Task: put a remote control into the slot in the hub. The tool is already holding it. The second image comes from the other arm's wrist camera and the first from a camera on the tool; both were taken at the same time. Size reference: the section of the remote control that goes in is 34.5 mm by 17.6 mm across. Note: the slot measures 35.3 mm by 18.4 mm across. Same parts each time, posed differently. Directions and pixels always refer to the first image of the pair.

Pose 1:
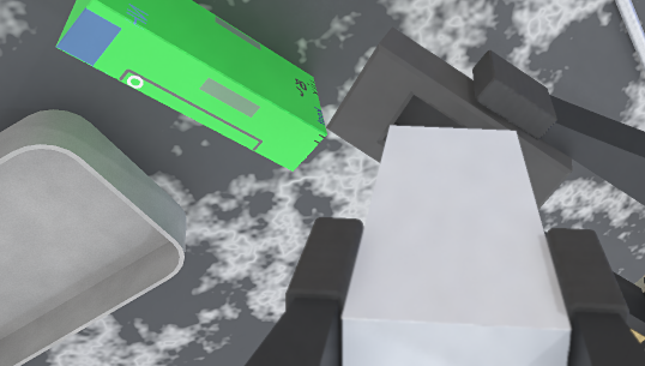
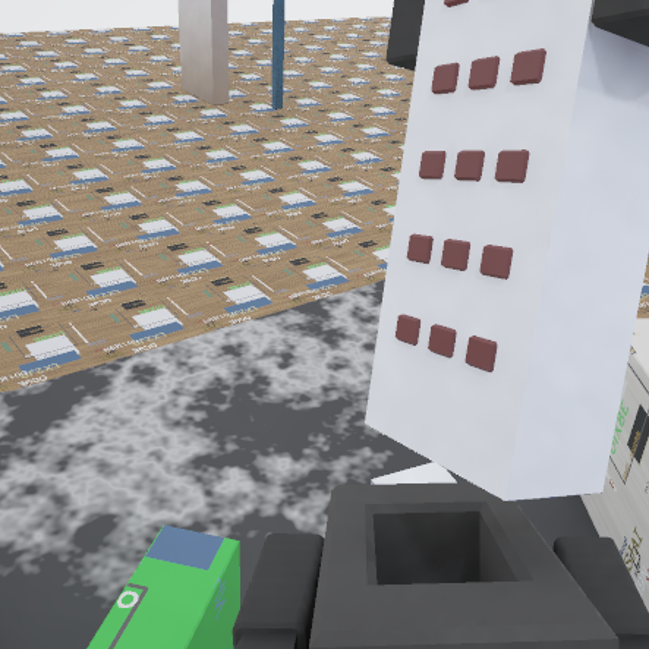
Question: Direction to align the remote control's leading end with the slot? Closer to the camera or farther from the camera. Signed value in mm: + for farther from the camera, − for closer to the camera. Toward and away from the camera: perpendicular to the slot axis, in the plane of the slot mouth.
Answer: 5.4
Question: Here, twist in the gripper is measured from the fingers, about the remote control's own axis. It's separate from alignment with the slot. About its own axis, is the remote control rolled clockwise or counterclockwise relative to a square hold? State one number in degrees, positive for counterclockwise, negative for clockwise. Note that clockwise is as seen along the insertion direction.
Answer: 0
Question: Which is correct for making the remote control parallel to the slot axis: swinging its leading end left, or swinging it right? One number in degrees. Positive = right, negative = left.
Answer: 7
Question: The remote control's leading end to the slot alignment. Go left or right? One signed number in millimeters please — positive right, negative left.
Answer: -1.8
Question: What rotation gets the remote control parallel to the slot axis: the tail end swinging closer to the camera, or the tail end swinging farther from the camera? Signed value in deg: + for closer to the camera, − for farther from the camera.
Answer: -7
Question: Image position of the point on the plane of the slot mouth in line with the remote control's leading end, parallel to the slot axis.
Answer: (457, 138)
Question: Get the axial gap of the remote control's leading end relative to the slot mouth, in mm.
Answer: 12.1

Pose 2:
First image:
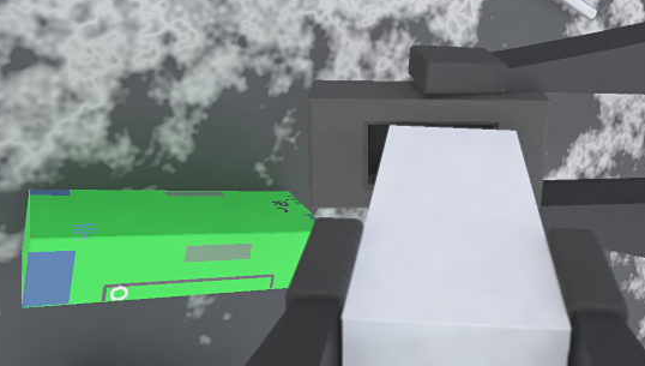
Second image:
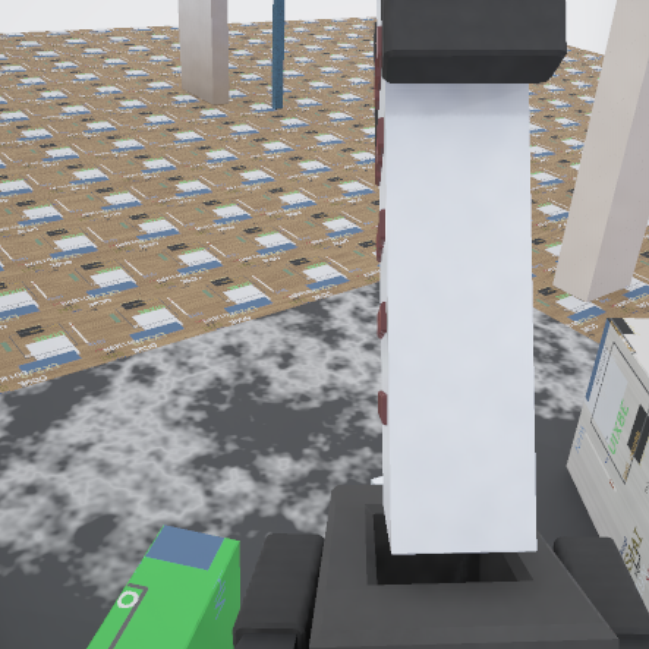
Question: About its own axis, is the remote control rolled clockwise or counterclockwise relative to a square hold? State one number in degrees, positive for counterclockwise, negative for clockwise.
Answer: 0
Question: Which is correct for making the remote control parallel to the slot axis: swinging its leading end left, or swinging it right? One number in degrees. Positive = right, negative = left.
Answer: -5
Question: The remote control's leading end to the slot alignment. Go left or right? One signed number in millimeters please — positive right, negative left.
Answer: -5.7
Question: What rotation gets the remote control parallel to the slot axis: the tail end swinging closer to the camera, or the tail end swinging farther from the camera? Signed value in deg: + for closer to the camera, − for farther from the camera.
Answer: -2
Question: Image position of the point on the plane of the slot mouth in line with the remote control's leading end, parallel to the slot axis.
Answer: (450, 152)
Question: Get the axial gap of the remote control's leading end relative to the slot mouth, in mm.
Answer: 3.4

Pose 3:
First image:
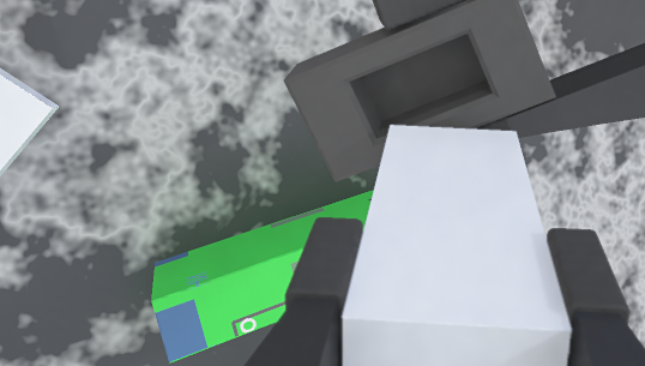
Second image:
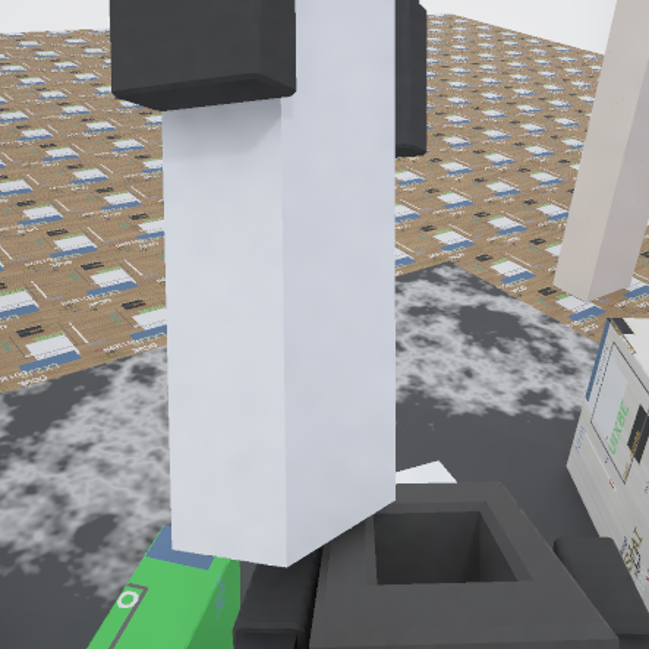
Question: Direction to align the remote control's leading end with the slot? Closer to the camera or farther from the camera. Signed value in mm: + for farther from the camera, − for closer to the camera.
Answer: -18.7
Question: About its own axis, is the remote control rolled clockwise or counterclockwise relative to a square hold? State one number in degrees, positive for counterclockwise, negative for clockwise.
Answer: -1
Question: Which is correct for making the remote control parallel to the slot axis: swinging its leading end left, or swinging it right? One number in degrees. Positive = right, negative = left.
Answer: 0
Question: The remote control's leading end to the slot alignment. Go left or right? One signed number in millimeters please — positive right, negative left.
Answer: -9.3
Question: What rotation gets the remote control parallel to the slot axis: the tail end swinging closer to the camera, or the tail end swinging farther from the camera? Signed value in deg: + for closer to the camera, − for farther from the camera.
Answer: -1
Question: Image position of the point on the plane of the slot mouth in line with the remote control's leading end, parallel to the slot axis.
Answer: (451, 153)
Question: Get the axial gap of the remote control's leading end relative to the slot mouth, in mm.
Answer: 2.7

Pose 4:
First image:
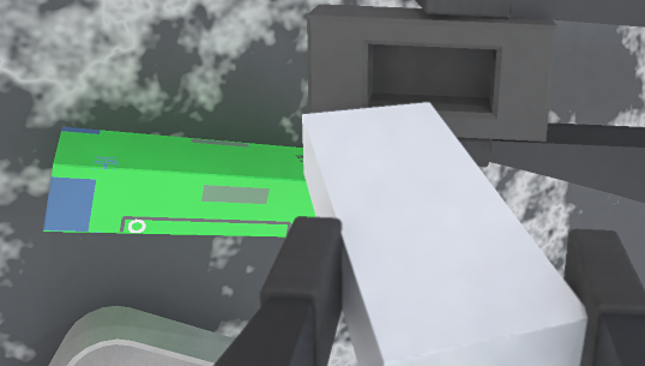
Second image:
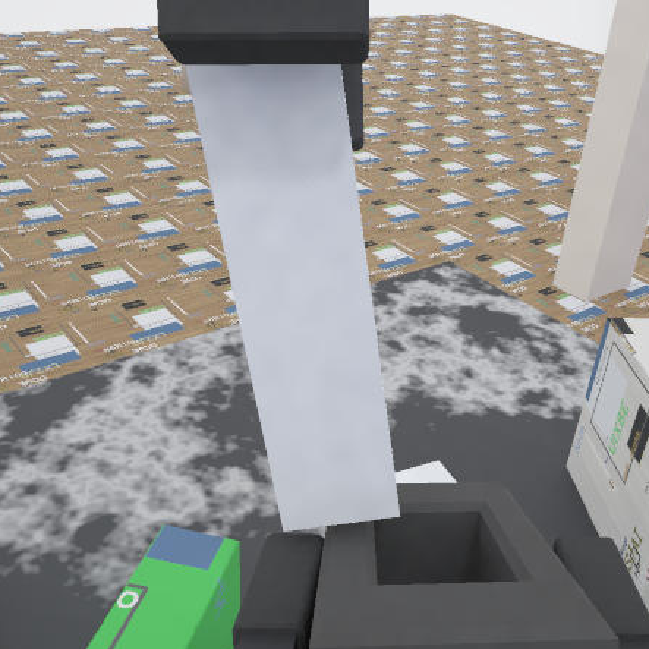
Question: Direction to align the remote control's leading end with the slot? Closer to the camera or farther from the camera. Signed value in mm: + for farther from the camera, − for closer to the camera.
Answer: -17.3
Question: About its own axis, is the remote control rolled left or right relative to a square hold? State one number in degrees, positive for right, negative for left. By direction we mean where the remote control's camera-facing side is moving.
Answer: 1
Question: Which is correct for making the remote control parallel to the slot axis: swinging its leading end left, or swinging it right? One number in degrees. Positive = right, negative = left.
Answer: 21
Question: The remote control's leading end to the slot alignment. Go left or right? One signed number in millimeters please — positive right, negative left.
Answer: 13.5
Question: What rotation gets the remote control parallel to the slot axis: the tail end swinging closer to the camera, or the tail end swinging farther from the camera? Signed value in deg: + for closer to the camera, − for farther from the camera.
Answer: 3
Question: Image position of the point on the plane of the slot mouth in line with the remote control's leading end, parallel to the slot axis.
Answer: (370, 126)
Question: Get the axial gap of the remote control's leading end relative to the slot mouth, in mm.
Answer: 8.0

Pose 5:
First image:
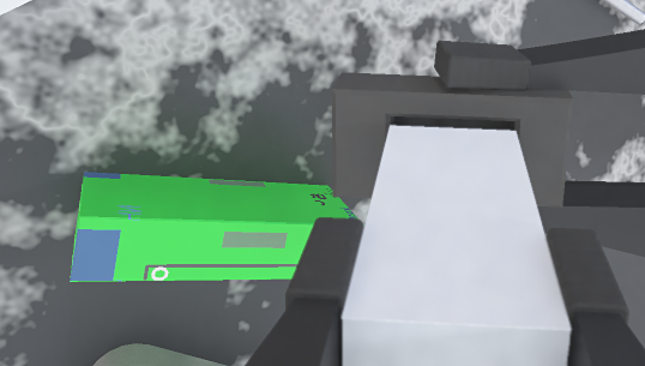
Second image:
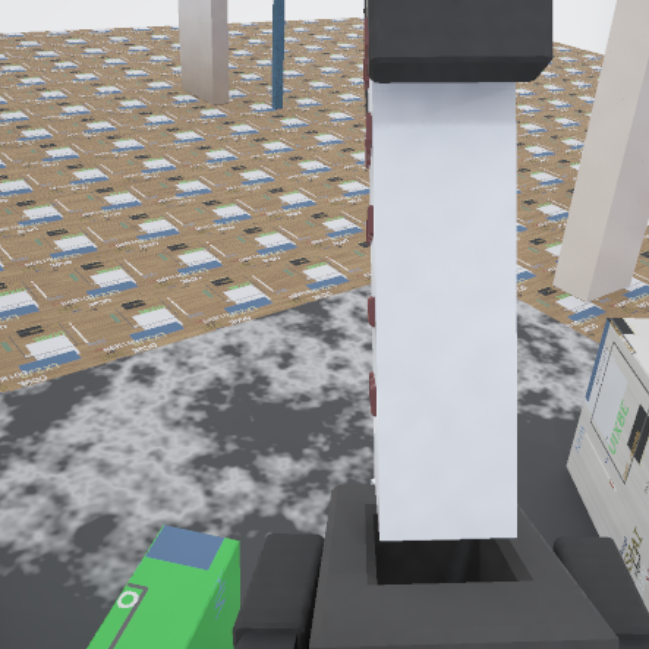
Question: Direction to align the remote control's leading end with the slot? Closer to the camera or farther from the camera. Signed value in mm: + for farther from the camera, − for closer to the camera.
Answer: 0.0
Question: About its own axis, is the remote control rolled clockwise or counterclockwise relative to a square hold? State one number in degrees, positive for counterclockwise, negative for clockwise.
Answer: 0
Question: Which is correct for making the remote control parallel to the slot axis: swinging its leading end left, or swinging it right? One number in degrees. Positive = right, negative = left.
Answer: 0
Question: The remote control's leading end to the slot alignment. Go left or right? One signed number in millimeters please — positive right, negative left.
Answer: 0.0
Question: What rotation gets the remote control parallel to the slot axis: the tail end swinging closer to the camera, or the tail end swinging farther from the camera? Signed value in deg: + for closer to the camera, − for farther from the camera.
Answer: 0
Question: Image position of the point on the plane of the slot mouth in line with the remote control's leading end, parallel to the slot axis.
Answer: (451, 150)
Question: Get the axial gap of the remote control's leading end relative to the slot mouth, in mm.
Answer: 5.0
